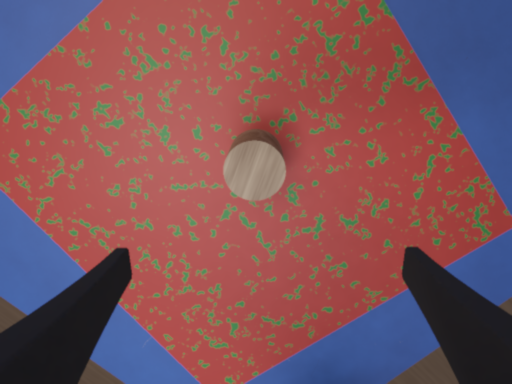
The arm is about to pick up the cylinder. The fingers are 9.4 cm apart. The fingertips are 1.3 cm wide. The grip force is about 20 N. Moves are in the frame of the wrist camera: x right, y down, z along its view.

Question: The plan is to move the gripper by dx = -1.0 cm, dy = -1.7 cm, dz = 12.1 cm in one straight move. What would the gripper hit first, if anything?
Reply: Nothing

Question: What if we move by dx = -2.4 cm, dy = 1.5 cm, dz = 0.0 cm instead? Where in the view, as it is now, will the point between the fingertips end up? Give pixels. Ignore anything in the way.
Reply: (195, 305)

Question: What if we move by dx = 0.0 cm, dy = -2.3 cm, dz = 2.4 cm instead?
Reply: (264, 193)

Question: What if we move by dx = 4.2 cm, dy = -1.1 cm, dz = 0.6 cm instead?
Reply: (381, 227)

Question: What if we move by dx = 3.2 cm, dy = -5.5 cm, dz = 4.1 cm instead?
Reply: (334, 122)

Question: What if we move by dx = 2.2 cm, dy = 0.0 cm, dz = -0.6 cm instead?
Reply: (332, 265)

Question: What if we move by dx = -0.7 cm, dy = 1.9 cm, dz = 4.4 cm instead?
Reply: (247, 285)

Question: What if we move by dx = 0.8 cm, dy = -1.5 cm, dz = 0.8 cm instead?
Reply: (286, 216)
